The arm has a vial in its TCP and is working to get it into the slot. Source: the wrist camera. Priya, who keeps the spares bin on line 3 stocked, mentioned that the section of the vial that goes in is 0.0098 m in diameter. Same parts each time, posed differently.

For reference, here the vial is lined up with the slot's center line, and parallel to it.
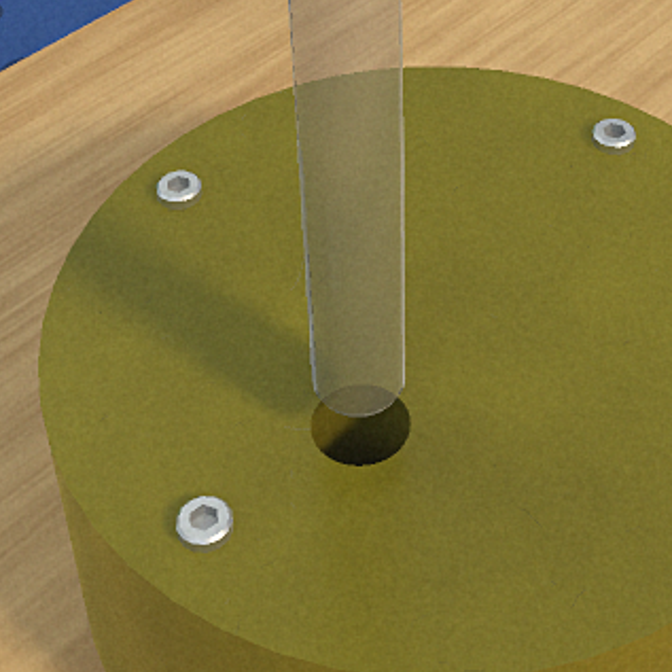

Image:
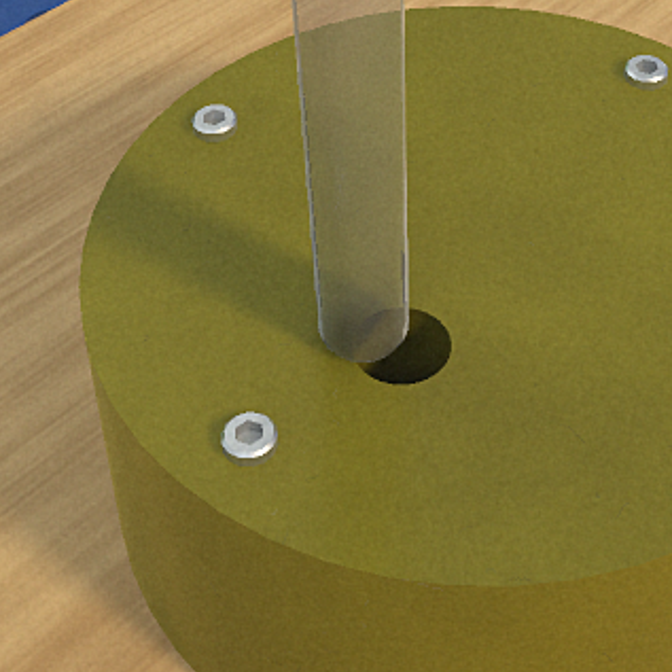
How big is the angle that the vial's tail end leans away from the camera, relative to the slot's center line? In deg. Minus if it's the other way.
-7
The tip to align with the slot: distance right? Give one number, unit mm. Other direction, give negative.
4
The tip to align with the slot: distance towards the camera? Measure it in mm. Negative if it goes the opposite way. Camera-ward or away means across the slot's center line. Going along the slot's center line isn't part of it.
2
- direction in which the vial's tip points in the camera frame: [0.00, 0.74, 0.68]

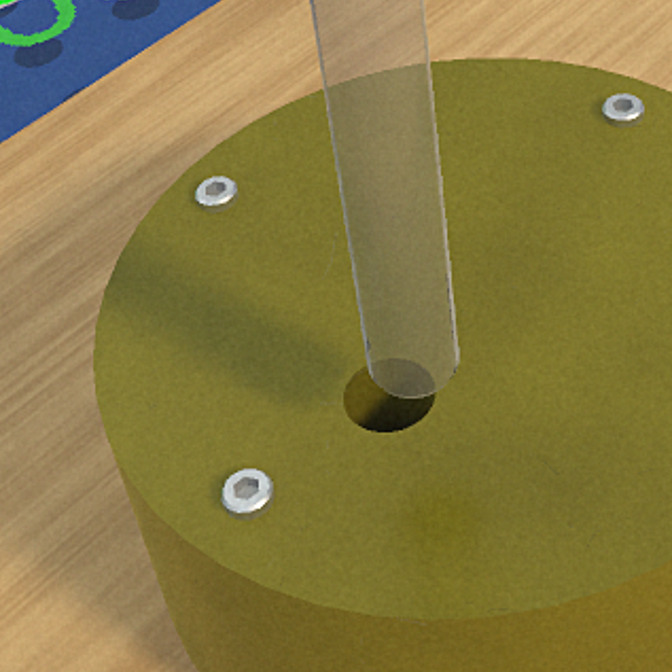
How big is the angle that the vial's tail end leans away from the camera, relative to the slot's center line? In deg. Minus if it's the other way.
-3
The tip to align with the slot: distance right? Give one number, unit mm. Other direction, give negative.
-3
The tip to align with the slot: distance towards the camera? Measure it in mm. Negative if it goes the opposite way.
-8
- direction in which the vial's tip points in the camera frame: [0.08, 0.79, 0.61]

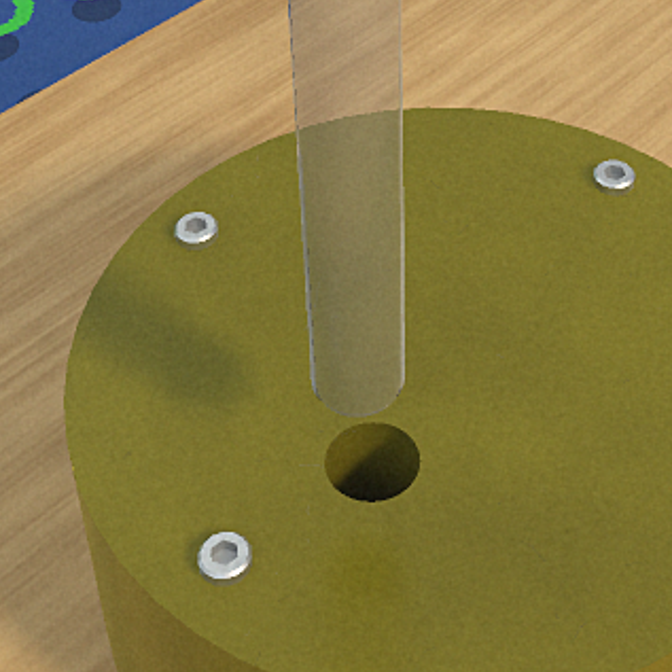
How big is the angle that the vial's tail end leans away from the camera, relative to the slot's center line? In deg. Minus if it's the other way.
0
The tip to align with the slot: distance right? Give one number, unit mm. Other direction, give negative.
1
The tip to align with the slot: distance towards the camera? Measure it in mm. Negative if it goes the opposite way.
-3
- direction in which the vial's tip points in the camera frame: [0.00, 0.82, 0.58]

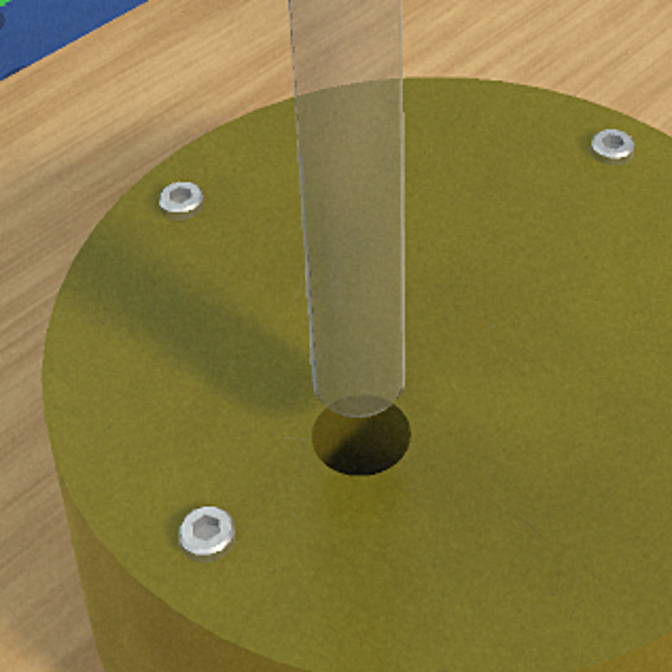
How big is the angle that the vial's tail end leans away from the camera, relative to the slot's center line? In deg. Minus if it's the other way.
0
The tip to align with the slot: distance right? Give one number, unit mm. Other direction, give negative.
0
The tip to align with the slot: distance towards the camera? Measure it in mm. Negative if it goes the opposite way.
0
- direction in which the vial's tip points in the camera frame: [0.00, 0.82, 0.58]

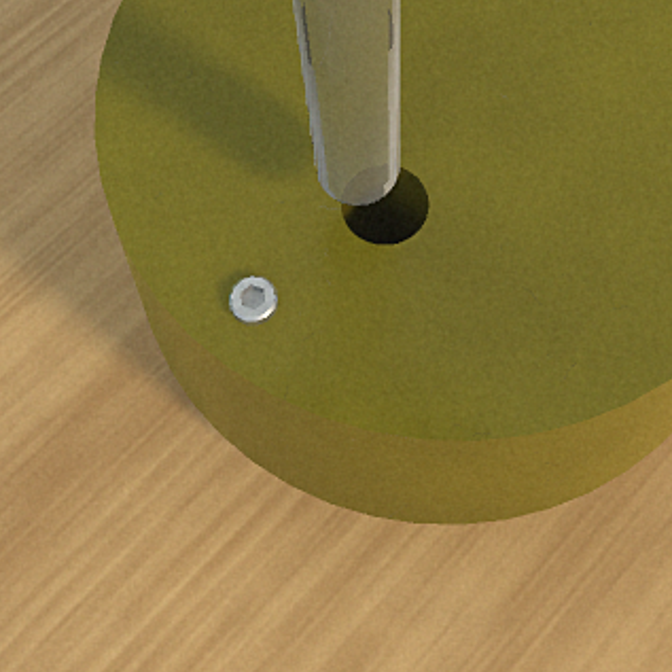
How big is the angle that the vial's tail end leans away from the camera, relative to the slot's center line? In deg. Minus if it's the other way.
-6
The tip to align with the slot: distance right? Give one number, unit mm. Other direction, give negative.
3
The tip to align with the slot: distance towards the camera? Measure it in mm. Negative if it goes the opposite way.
0
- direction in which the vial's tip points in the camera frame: [-0.01, 0.46, 0.89]
